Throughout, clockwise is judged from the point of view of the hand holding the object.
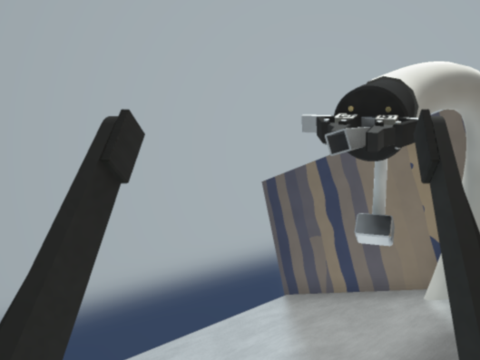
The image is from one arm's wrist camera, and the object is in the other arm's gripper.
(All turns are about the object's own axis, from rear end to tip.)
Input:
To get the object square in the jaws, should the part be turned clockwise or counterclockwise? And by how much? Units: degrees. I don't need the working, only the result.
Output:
Counterclockwise, 19 degrees
